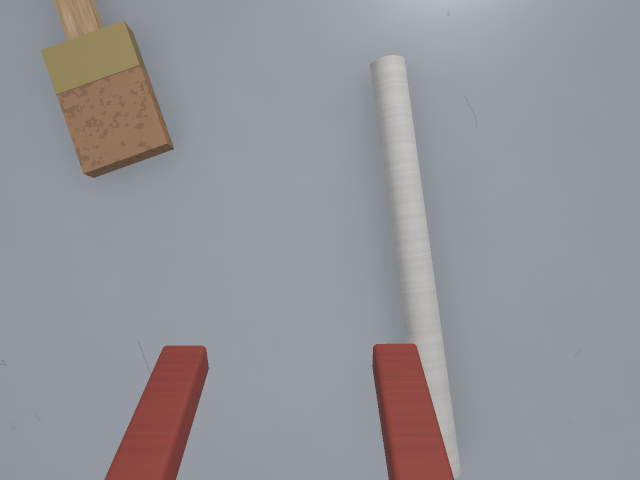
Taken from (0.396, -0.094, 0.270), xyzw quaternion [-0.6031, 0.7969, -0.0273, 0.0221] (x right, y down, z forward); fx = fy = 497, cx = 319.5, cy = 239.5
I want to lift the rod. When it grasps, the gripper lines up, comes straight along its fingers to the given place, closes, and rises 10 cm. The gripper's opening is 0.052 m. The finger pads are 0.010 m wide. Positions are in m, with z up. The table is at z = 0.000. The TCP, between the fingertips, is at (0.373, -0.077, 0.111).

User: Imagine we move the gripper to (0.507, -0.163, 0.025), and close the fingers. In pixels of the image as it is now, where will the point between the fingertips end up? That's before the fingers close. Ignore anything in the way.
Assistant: (391, 26)

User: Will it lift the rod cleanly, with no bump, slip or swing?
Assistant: No
